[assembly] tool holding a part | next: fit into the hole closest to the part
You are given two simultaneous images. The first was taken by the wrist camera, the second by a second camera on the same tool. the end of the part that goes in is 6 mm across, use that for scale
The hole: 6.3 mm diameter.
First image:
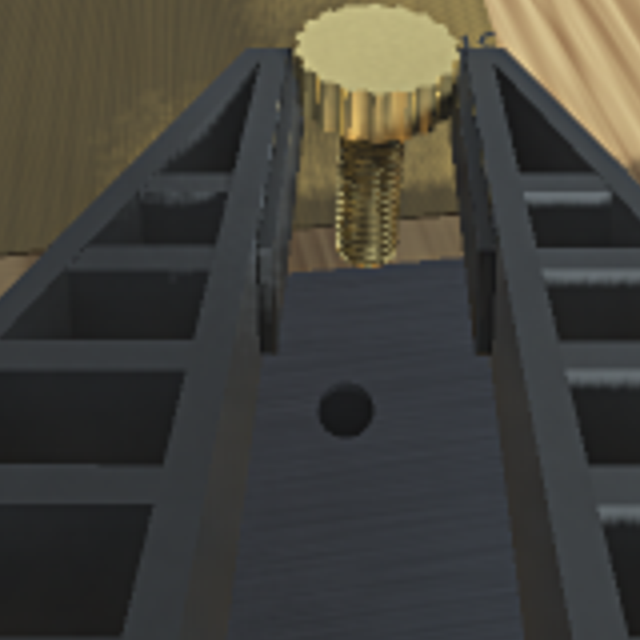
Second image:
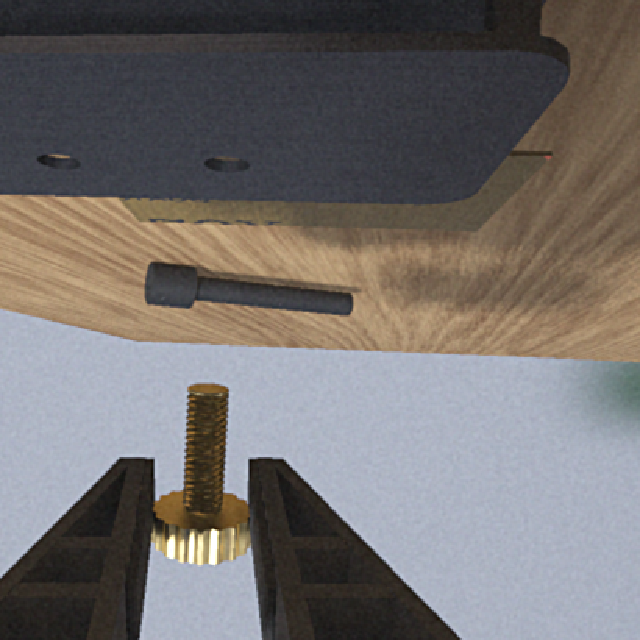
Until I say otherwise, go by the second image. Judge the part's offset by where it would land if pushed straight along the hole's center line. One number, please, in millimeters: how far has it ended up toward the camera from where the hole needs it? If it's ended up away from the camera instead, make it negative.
-1.3 mm

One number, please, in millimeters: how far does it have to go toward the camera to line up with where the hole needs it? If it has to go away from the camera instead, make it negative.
+1.3 mm

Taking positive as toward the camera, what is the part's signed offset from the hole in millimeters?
-1.3 mm

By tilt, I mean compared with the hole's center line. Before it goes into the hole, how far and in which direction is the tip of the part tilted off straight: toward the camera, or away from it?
16° toward the camera

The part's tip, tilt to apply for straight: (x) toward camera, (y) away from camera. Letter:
y
